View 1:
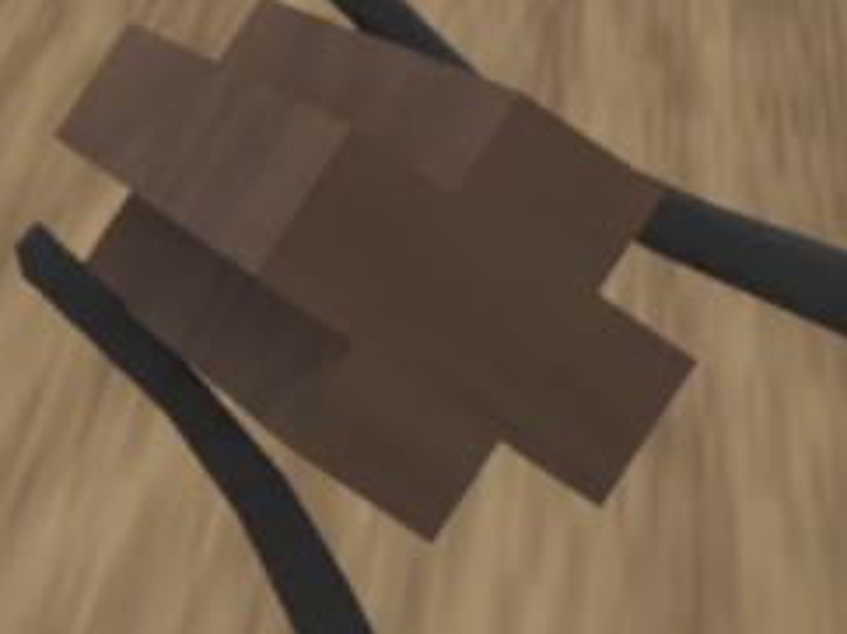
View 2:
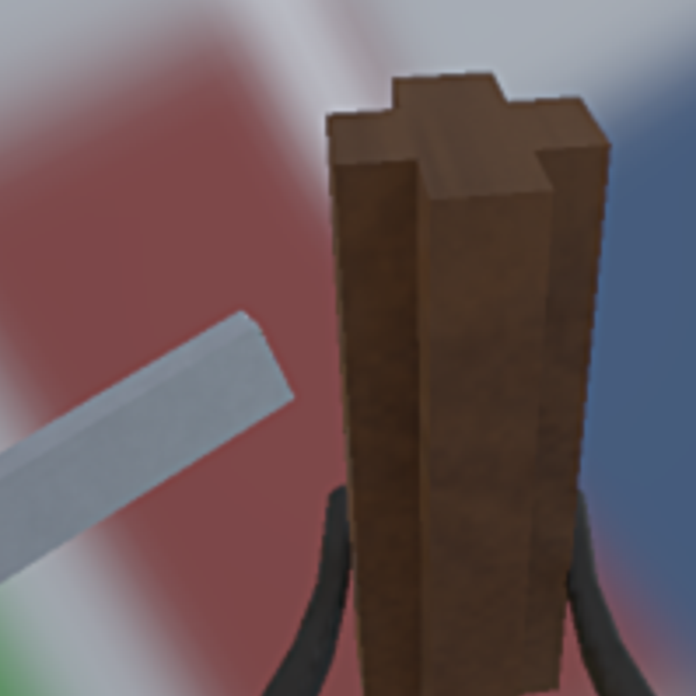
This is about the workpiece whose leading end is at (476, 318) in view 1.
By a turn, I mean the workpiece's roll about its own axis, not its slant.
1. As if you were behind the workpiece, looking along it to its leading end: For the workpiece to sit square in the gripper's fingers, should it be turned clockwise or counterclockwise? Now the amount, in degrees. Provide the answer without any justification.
counterclockwise, 10°

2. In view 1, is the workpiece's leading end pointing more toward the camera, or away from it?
toward

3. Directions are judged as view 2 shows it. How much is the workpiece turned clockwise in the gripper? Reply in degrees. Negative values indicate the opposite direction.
-10

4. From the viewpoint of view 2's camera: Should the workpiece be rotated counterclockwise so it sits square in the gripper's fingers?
no
